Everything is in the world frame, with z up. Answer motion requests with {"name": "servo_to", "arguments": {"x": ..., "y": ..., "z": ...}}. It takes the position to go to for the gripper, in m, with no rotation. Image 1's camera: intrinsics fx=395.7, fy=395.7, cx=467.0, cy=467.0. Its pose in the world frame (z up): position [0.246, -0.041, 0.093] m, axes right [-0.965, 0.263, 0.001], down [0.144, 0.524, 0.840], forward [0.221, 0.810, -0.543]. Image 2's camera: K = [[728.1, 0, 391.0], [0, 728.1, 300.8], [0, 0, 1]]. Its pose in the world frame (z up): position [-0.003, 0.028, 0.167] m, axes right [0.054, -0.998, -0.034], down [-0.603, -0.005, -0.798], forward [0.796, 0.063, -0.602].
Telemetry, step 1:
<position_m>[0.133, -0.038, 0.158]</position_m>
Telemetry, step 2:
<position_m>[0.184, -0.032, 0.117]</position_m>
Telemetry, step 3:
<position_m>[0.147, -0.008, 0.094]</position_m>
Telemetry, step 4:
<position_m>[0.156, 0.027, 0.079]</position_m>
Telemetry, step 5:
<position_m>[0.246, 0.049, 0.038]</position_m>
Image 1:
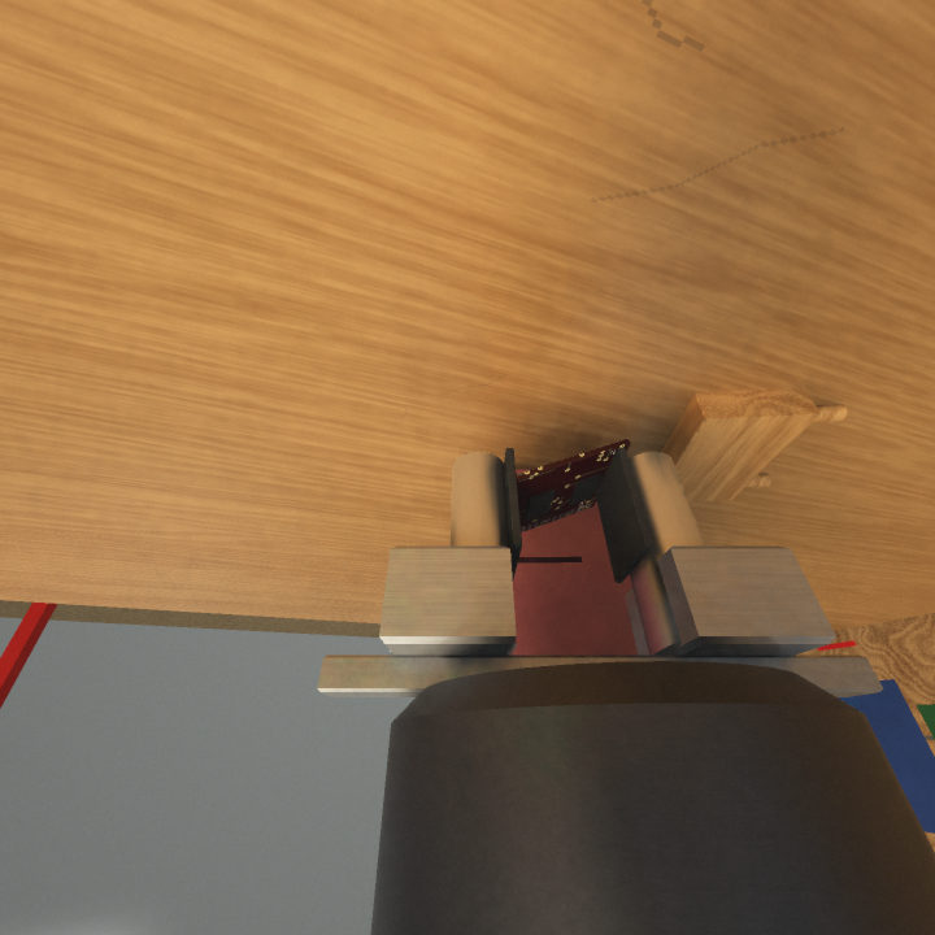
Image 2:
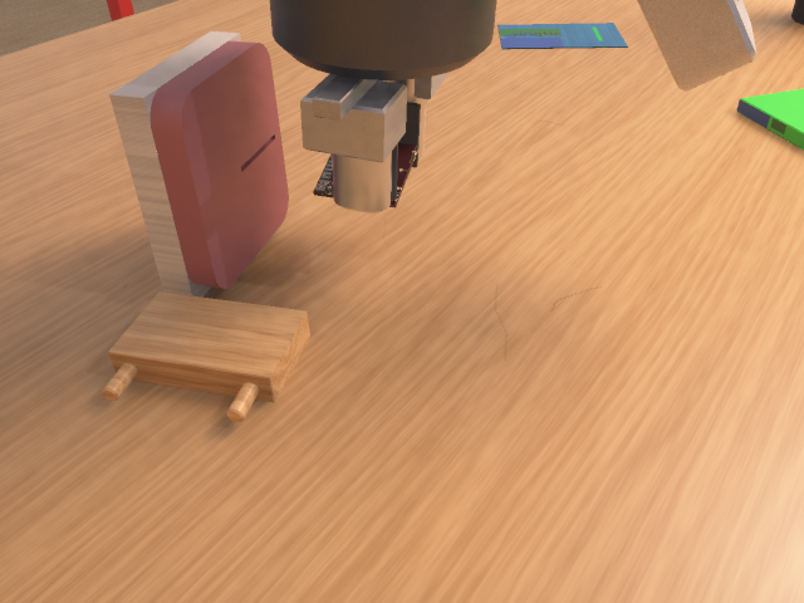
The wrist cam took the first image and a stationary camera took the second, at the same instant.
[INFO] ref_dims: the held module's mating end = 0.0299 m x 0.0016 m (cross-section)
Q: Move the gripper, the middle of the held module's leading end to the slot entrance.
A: {"name": "servo_to", "arguments": {"x": 0.252, "y": 0.077, "z": 0.040}}

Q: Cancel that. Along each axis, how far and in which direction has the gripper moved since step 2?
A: [0.062, 0.081, -0.079]
